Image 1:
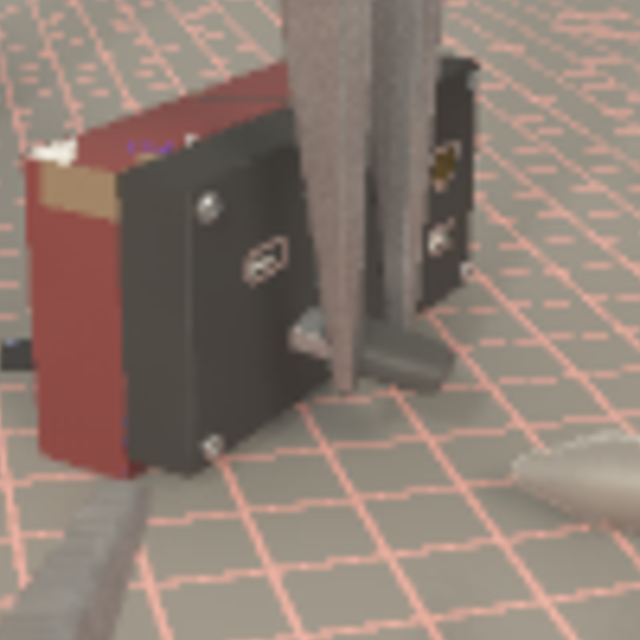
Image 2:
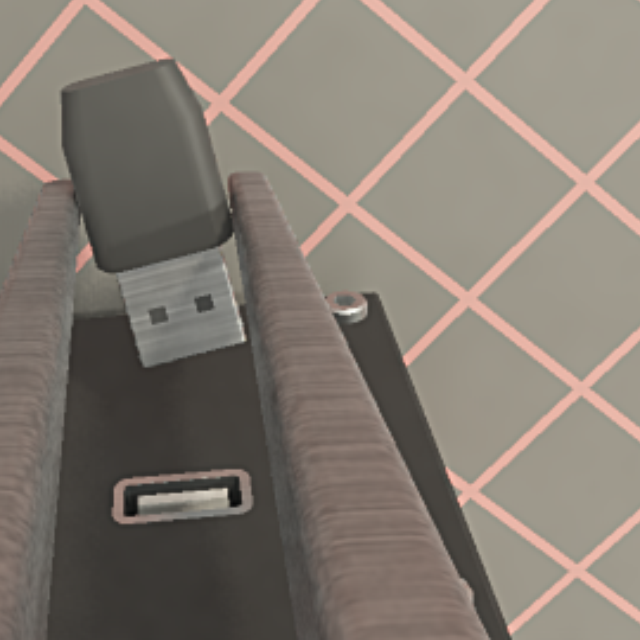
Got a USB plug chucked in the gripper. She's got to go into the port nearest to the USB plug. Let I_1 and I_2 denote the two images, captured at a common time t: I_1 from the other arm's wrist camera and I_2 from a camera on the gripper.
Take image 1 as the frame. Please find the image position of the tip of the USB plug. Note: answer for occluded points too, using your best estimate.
(300, 326)
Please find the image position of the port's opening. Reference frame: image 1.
(266, 260)
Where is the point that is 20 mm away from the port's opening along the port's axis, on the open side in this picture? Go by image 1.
(348, 278)
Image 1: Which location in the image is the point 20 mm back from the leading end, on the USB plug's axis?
(388, 354)
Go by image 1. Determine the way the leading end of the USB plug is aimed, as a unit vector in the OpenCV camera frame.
[-0.95, -0.28, 0.15]
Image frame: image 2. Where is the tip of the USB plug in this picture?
(194, 348)
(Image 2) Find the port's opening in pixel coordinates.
(182, 496)
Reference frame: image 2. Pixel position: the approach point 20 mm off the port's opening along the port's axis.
(163, 330)
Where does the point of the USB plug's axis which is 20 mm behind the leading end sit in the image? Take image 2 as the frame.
(148, 183)
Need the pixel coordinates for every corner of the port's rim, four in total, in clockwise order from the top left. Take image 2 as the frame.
(124, 485), (239, 475), (242, 506), (122, 517)
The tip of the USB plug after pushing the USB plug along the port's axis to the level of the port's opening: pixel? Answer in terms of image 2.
(201, 424)
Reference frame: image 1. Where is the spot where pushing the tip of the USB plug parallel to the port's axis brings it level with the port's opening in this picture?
(259, 317)
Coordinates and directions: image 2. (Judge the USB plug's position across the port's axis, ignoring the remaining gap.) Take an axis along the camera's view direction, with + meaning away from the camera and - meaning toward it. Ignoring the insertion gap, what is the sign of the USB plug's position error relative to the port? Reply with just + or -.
+
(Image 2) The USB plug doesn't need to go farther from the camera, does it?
No, it doesn't.
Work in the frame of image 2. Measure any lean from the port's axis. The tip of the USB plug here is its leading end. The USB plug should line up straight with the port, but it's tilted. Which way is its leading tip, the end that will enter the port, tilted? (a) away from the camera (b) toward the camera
b
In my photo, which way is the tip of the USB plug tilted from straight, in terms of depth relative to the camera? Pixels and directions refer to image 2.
Toward the camera
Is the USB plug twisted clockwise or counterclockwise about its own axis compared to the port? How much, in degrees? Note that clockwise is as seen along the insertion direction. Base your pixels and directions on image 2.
1° counterclockwise
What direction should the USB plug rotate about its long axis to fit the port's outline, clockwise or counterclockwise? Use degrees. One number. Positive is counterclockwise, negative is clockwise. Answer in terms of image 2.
-1
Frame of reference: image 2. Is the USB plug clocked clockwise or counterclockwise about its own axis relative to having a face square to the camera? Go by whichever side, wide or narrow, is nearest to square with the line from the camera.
Clockwise
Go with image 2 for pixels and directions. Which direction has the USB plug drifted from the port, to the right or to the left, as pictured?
It has drifted to the right.
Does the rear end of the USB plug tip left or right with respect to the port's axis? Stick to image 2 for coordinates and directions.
Left
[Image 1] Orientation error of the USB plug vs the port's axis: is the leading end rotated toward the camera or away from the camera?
Toward
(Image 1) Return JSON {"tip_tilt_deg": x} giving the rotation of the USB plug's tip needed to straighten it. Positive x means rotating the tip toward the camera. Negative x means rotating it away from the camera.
{"tip_tilt_deg": -12}
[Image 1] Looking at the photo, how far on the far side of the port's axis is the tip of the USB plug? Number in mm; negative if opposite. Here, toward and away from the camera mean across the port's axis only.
3
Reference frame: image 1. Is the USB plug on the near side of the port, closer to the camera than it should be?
No
